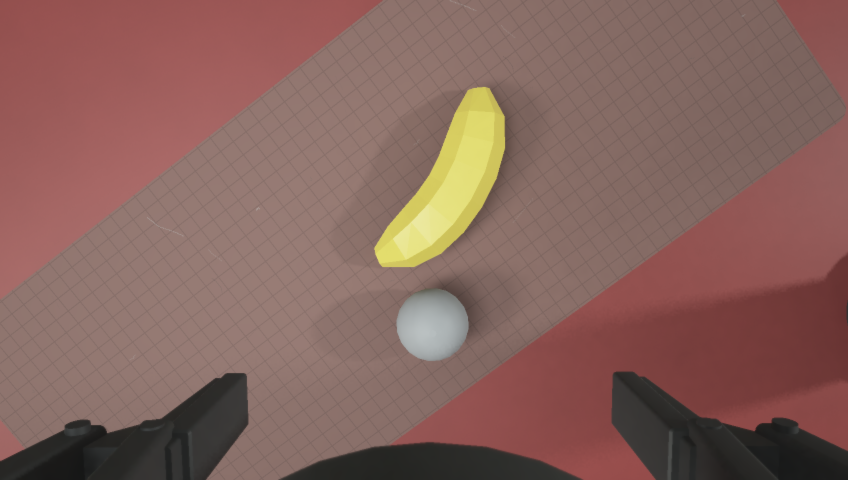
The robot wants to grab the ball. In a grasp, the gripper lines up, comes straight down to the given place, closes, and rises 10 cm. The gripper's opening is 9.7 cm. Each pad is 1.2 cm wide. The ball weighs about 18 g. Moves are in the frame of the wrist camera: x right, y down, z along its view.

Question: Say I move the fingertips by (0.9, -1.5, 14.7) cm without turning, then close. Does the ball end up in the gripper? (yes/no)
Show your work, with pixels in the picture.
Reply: Open fingertips: (352, 291) and (534, 290)
Their height above the table: 2.3 cm
Way in: clear.
The fingers overlap it by 1.0 cm from their tips.
They meet a corner or a slope.
That's too steep for friction to hold.
Answer: no
